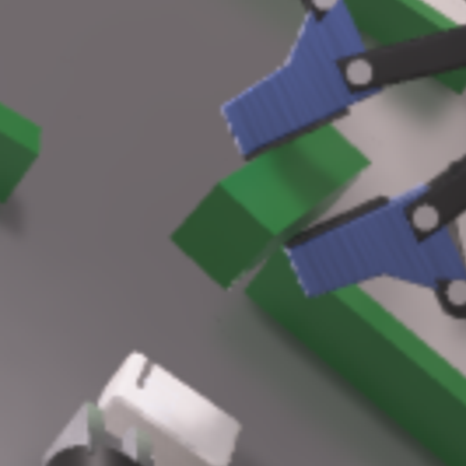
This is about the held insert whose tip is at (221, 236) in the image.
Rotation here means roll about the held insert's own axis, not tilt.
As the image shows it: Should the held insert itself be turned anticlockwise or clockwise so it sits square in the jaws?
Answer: clockwise
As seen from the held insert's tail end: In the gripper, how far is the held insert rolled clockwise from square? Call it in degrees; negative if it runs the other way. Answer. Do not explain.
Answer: 23
